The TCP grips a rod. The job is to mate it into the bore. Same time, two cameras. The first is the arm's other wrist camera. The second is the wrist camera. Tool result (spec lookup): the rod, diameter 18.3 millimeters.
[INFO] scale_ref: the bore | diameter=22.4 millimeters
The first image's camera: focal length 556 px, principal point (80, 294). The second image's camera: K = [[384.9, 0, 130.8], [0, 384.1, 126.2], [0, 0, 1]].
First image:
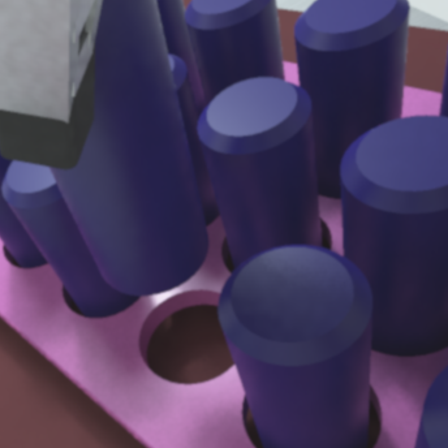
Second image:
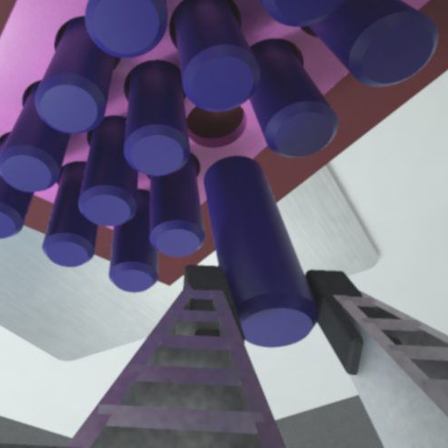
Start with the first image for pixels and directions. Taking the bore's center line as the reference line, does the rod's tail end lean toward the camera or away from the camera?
Toward
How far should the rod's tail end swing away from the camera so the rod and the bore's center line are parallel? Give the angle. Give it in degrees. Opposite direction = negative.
+2
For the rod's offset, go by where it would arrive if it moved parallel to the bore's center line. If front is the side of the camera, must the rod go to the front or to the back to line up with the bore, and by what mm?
To the back, 1 mm.
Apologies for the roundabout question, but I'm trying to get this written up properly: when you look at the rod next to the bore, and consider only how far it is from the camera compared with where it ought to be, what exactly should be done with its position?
Move it farther from the camera
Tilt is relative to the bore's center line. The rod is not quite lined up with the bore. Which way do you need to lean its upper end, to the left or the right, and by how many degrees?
To the left, 3°
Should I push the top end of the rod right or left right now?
Left
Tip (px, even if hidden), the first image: (154, 256)
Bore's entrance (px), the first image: (191, 334)
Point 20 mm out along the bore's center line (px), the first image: (166, 277)
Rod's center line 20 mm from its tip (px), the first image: (123, 168)
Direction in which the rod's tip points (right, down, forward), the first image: [0.32, 0.56, 0.76]
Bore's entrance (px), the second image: (215, 124)
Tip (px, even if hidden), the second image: (232, 175)
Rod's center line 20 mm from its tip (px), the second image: (246, 223)
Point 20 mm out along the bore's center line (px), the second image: (224, 159)
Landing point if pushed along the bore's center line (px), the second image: (219, 123)
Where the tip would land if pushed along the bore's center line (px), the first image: (191, 340)
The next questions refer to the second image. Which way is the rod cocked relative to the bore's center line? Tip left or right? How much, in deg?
1° left
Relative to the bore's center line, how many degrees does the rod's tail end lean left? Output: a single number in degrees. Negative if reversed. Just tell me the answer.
-1
